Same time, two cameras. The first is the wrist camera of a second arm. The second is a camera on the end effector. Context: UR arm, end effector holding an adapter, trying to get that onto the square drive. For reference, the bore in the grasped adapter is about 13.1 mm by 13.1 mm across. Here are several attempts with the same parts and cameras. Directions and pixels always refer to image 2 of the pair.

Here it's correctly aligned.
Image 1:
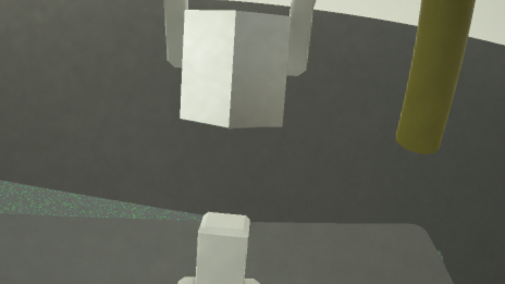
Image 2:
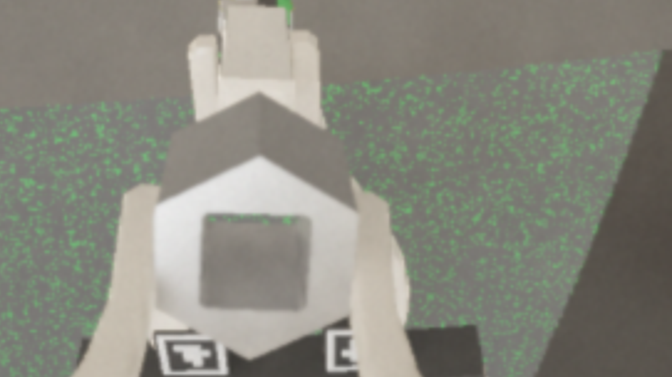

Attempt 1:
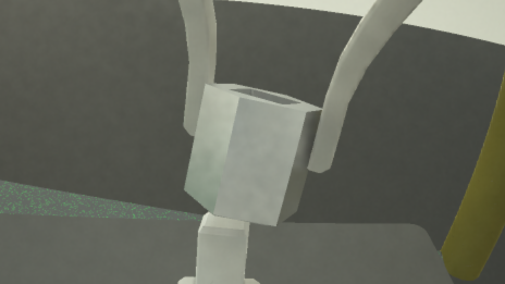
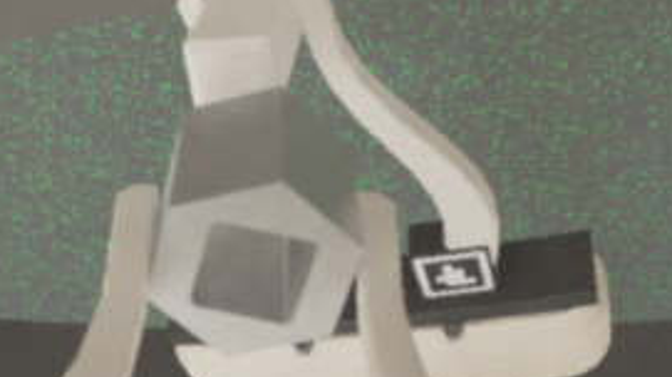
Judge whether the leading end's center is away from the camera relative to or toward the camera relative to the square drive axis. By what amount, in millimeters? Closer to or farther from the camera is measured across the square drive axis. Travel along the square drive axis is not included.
away, 7 mm
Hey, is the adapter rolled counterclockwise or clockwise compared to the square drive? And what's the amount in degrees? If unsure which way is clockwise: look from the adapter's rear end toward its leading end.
clockwise, 23°
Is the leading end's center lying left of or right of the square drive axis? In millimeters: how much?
right, 8 mm
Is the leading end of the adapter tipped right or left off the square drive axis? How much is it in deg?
left, 7°
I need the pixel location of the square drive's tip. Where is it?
(230, 82)
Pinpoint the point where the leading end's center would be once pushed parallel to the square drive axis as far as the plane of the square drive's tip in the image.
(266, 136)
